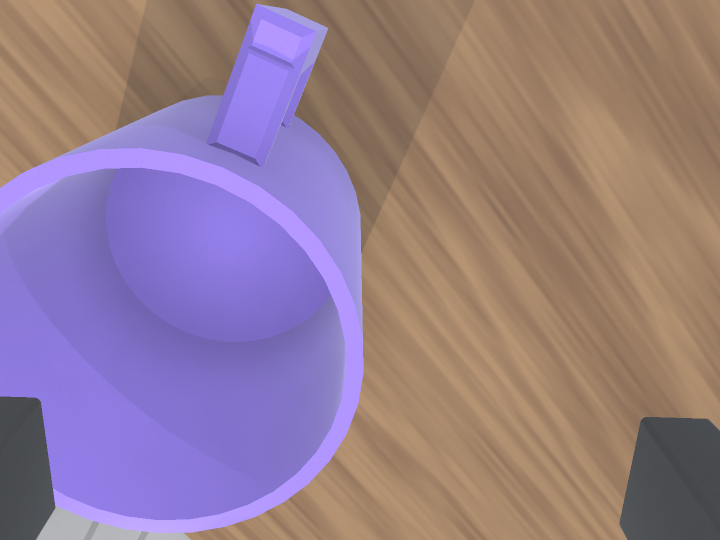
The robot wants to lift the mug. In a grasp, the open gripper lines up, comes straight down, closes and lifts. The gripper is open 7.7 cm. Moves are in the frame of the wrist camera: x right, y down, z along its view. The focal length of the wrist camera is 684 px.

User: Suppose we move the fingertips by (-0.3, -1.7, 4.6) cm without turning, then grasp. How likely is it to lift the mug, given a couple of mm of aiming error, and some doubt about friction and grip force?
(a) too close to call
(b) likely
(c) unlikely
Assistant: a
